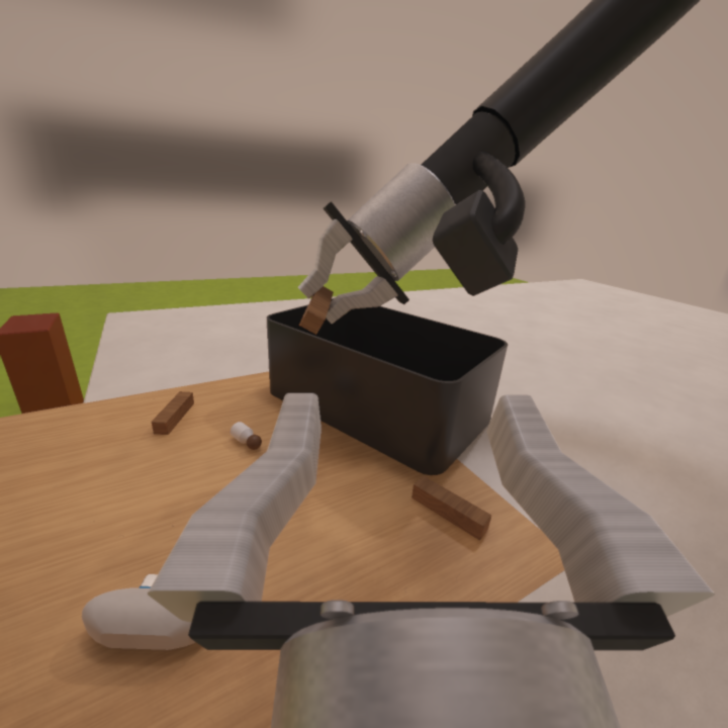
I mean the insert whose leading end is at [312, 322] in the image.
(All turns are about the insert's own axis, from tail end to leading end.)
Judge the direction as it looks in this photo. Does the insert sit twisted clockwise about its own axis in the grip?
No
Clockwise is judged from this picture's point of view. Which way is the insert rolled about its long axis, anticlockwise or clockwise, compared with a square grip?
Anticlockwise
